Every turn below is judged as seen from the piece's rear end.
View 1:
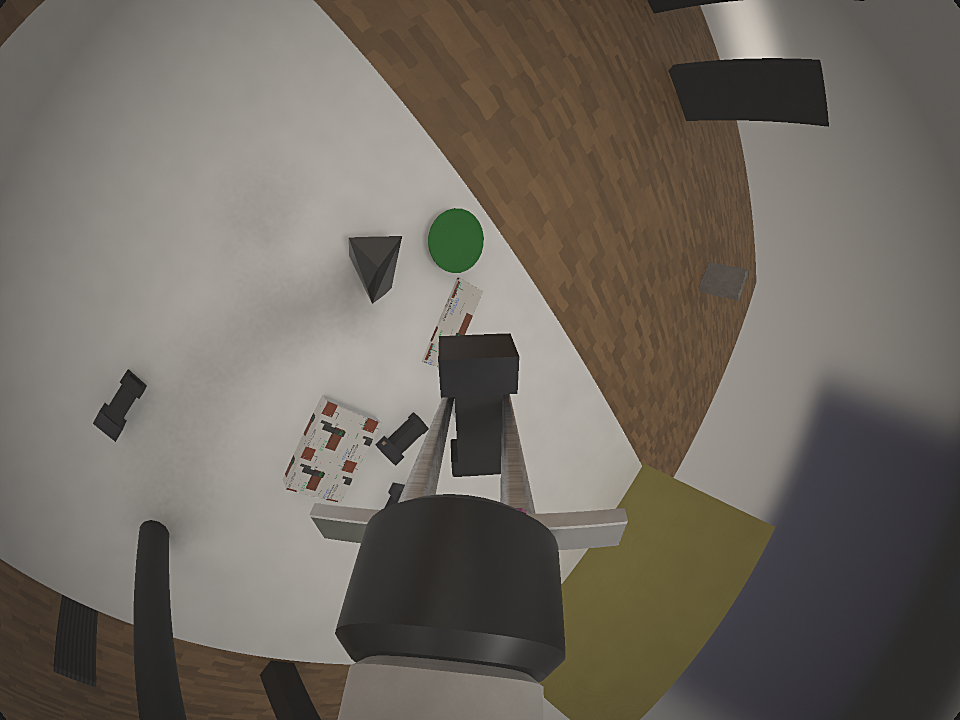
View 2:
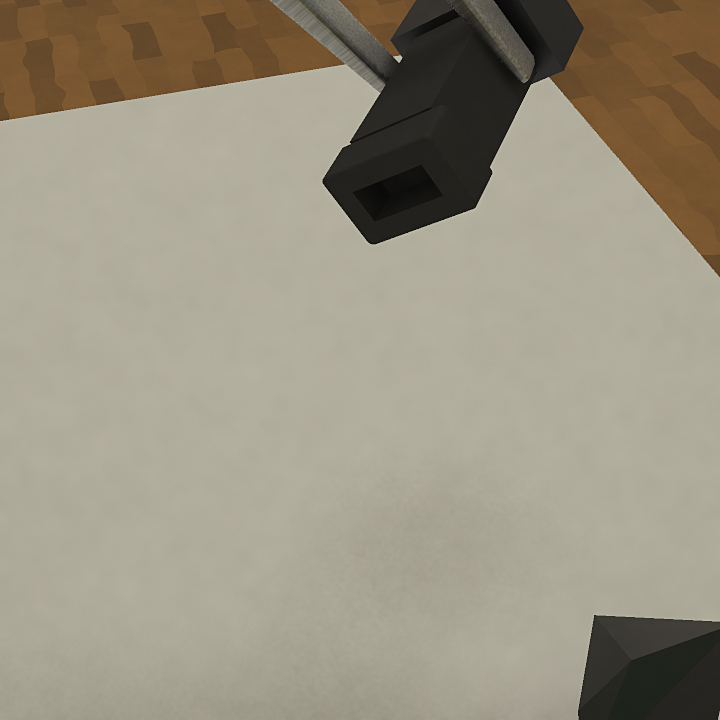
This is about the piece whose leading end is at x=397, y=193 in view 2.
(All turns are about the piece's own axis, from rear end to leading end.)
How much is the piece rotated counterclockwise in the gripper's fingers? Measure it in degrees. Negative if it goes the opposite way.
8.4
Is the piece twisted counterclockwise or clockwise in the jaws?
counterclockwise
